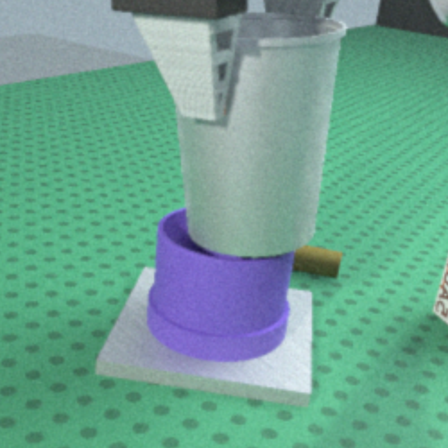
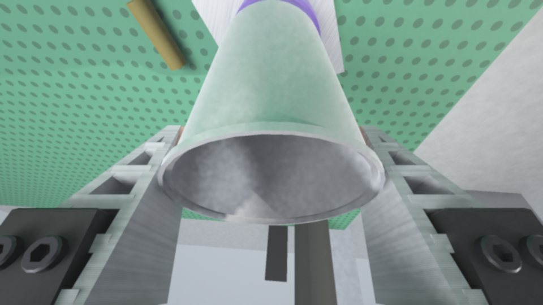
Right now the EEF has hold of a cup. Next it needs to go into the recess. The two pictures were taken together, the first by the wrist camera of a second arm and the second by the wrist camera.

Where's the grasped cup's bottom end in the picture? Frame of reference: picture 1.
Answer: [251, 228]
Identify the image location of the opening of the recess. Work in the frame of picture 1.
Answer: [227, 230]
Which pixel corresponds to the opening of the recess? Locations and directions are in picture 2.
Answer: [271, 71]
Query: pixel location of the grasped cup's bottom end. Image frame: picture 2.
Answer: [271, 56]
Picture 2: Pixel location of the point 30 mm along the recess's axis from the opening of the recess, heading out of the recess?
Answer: [267, 105]
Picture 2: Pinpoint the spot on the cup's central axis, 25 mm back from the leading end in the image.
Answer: [271, 89]
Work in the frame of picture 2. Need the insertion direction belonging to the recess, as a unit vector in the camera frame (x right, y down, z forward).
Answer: [0.07, -0.77, 0.63]
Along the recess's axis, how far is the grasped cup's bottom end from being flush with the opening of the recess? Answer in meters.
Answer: 0.0041 m
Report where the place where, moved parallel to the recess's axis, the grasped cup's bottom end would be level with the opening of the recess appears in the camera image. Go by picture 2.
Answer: [272, 52]
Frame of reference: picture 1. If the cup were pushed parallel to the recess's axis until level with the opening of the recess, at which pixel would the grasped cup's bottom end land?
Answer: [249, 238]
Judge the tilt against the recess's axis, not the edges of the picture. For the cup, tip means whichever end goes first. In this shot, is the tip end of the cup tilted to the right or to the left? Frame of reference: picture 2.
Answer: It's tilted to the left.
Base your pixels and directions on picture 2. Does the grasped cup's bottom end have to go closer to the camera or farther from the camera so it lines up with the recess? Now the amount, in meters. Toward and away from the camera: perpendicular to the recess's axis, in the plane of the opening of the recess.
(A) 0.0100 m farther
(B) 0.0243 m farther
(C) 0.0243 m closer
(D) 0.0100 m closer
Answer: A
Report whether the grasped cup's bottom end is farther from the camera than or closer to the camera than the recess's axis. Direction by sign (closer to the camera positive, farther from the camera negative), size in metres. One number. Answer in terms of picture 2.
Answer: 0.0100
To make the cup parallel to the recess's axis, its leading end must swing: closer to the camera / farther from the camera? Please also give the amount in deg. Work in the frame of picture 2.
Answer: 4.2° farther
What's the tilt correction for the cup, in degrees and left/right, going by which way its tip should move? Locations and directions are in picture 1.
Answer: 6.0° left
